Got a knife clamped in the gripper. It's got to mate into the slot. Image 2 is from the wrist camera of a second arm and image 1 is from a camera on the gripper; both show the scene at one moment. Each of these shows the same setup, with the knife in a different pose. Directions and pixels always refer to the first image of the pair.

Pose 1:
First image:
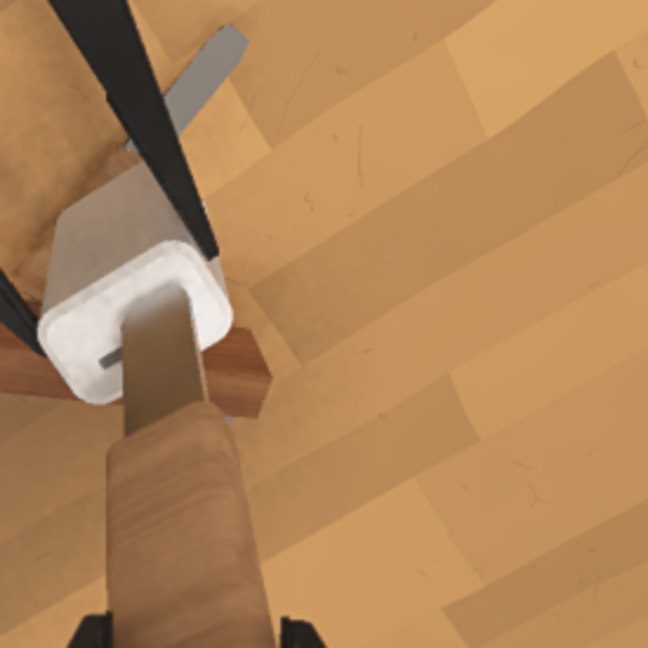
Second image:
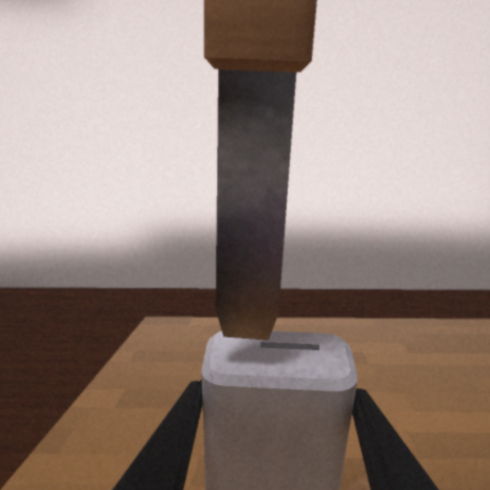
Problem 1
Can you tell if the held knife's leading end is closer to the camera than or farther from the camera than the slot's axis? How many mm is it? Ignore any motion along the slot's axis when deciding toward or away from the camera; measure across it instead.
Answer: 14.6 mm closer
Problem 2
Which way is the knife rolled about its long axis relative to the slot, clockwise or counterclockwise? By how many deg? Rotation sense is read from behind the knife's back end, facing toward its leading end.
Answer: 2 degrees clockwise

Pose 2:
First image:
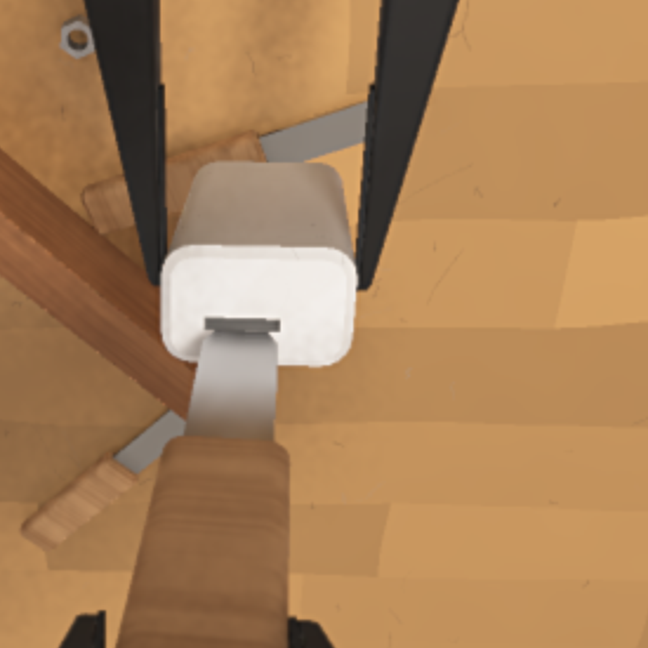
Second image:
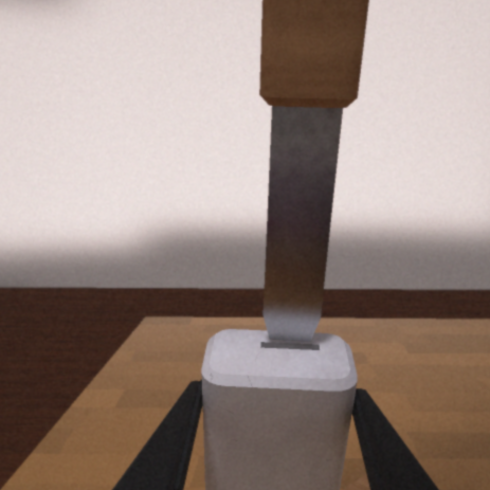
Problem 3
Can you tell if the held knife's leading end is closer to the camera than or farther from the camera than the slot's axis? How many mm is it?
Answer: 1.7 mm farther
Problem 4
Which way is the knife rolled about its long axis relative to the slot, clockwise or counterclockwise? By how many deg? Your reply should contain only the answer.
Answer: 1 degree clockwise

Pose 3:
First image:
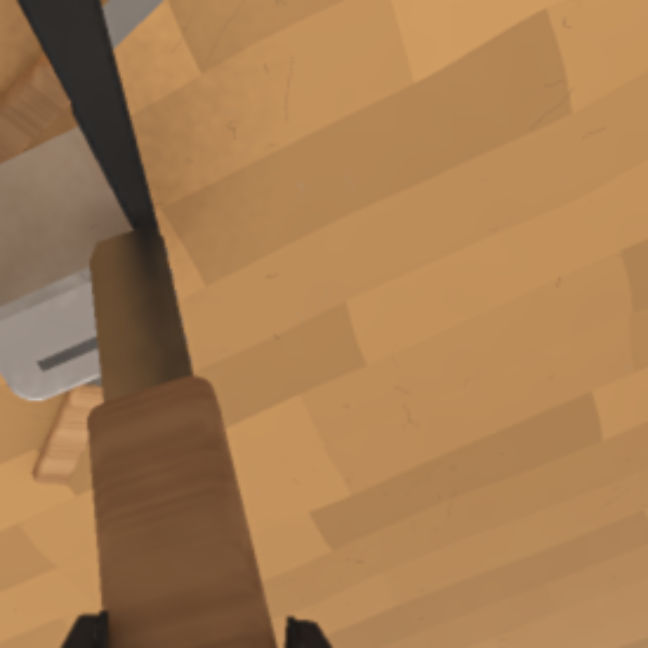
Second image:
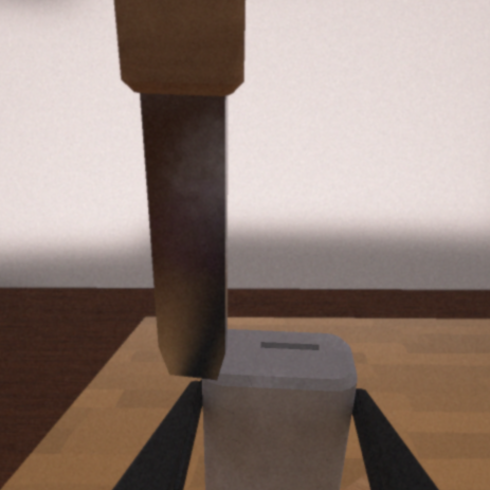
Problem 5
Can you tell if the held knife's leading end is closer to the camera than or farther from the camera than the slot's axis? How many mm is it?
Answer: 30.6 mm closer
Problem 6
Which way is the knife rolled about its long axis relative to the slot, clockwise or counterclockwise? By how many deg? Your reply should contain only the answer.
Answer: 7 degrees clockwise

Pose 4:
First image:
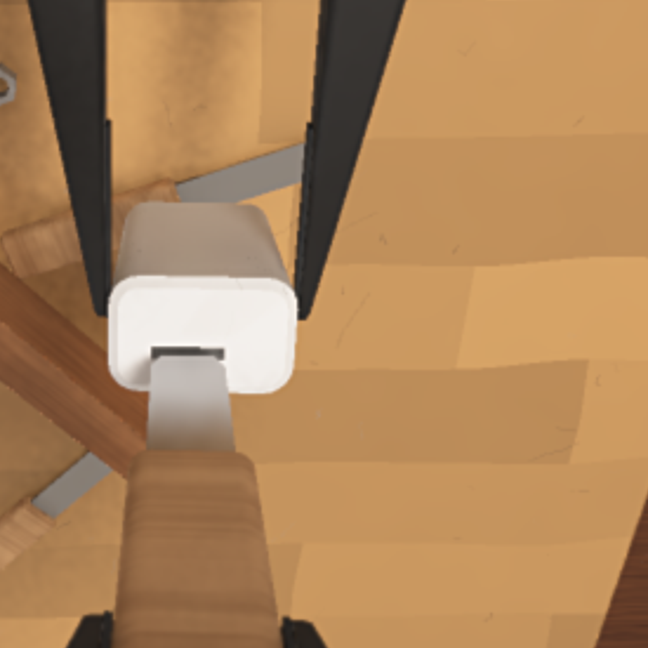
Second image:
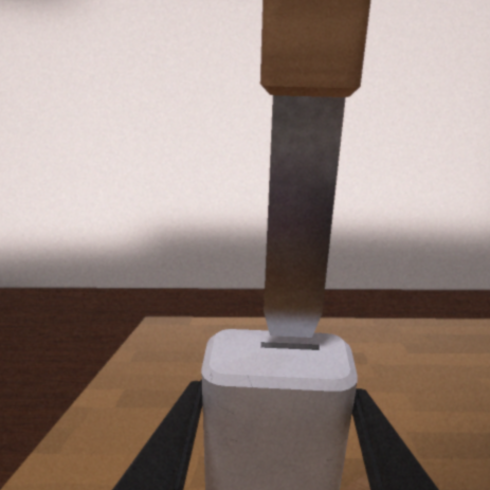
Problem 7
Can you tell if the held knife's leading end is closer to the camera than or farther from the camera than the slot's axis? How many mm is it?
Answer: 0.0 mm
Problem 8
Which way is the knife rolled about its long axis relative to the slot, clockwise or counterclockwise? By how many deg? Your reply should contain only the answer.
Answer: 0 degrees

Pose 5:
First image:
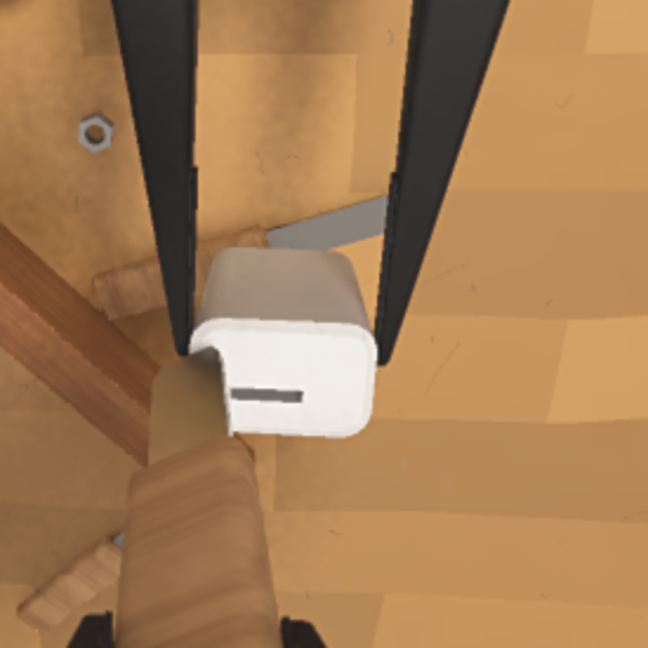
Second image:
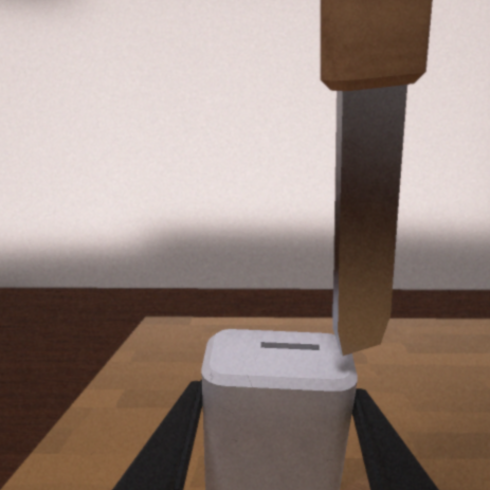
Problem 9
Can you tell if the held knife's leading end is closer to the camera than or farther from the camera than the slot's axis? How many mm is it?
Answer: 7.9 mm closer
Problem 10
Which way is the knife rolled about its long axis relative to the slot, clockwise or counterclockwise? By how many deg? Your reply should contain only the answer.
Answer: 27 degrees counterclockwise

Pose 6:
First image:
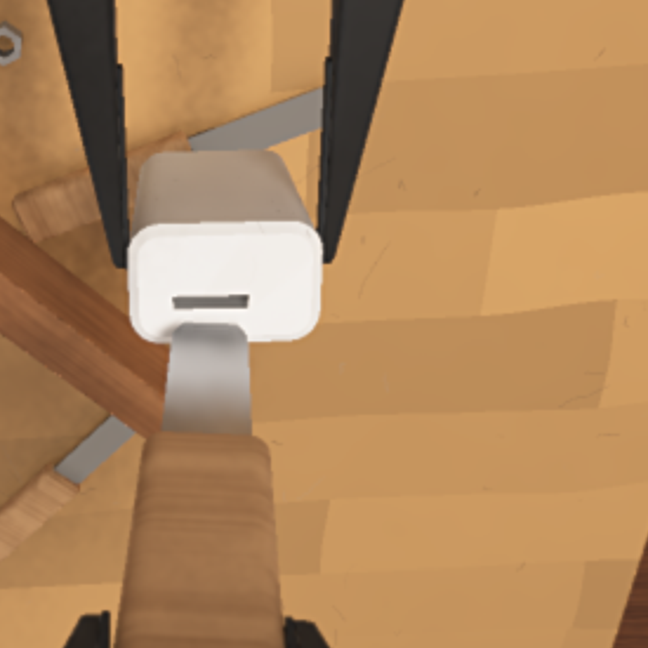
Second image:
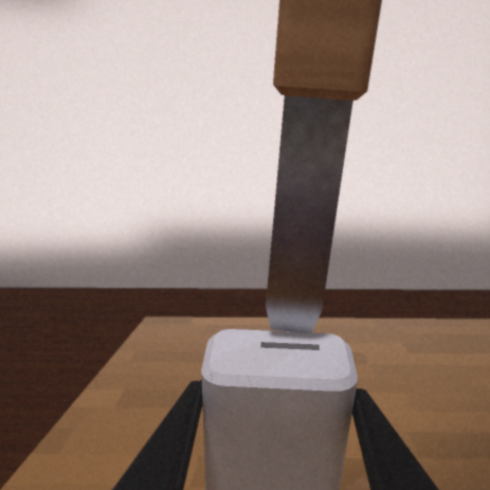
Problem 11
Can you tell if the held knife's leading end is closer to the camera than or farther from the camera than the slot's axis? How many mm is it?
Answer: 4.3 mm farther
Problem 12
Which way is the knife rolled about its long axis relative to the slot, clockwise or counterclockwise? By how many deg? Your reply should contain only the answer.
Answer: 2 degrees clockwise
